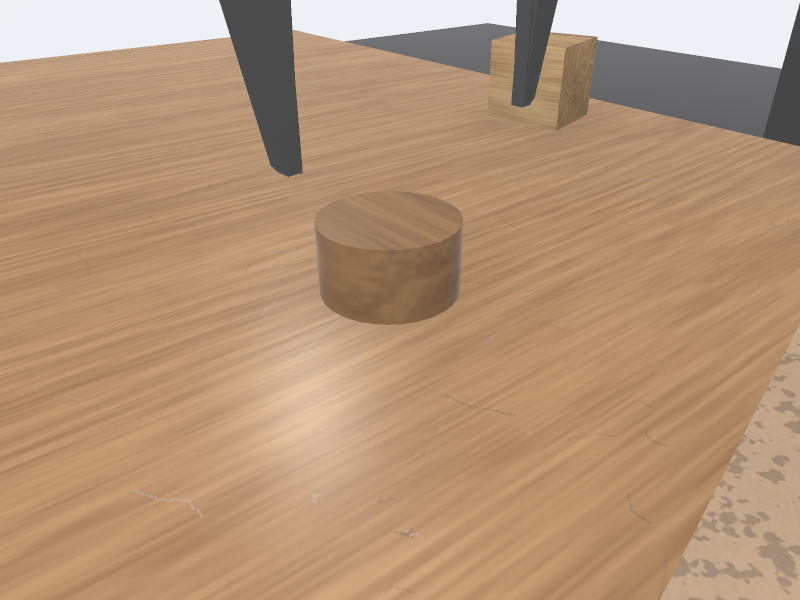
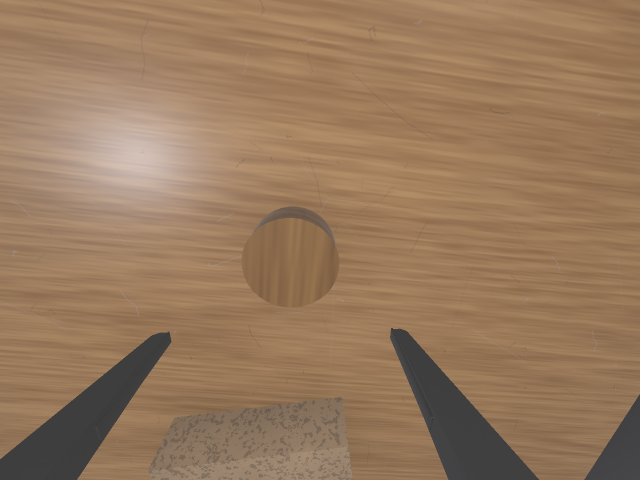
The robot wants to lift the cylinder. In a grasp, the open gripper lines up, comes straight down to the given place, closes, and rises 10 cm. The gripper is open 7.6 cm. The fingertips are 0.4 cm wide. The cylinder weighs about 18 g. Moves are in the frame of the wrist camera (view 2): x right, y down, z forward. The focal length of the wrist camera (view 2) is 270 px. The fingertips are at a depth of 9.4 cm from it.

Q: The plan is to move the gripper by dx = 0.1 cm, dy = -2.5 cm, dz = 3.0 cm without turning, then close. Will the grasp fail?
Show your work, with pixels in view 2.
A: Open fingertips: [210, 257] and [376, 256]
Their height above the table: 1.3 cm
Way in: clear.
The fingers overlap it by 1.0 cm from their tips.
Width at the pads: 4.0 cm
Once gripped, the pads press on it head-on.
Weight: about 18 g
Center of mass: [292, 255], 0.0 cm horizontally from the middle of where it's gripped
The pads can hold that.
Answer: No

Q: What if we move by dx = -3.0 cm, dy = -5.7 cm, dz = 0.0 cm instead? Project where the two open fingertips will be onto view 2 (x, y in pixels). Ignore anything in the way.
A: [84, 170] and [306, 171]

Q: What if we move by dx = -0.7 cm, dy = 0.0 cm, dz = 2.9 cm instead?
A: [190, 313] and [359, 311]

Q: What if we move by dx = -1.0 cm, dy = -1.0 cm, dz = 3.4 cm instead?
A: [189, 289] and [351, 287]
